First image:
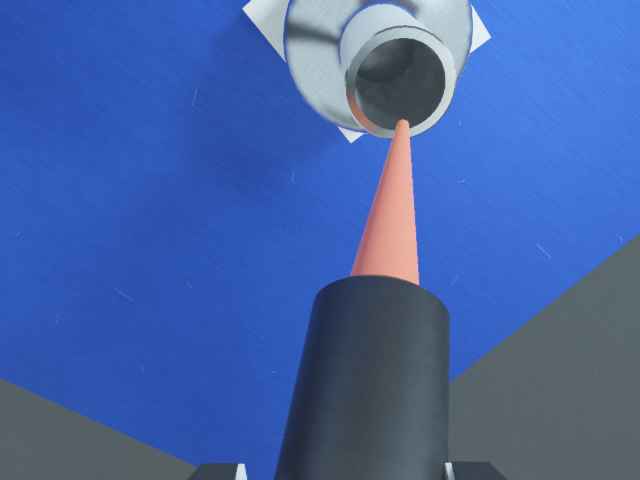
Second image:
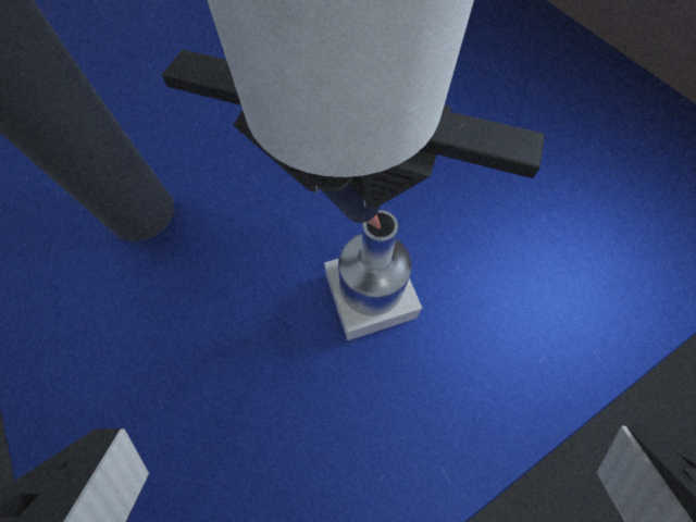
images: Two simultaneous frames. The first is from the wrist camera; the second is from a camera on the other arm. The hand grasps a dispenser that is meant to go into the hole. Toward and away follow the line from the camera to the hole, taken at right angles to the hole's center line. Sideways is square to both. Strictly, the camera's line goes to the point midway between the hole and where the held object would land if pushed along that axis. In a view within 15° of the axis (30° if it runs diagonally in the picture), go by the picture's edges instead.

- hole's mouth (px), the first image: (399, 86)
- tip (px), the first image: (402, 124)
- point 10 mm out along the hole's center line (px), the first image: (406, 98)
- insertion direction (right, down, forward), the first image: [0.02, -0.51, 0.86]
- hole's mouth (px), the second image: (380, 224)
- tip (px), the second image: (378, 227)
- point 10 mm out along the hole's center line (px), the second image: (381, 216)
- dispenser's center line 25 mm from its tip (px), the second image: (370, 216)
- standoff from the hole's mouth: 6.8 mm
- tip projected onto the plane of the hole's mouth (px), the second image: (378, 232)
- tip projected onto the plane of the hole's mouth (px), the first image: (399, 114)
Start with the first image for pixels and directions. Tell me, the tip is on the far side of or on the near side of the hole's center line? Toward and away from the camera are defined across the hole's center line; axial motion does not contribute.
far side
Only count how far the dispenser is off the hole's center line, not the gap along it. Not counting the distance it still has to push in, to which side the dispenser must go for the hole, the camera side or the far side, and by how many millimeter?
To the camera side, 5.5 mm.
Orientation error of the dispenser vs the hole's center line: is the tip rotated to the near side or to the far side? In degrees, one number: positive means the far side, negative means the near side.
-13
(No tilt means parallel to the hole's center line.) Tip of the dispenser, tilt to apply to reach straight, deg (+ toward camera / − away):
-13°
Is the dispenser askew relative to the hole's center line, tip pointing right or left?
right
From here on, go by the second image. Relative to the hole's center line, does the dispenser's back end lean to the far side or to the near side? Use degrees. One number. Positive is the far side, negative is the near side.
-18
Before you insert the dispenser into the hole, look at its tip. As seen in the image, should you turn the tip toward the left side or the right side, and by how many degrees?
The left side, 13 degrees
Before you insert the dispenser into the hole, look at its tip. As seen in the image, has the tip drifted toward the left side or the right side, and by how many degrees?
The right side, 13 degrees
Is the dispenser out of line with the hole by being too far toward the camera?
Yes
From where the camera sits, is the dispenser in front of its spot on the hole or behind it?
in front
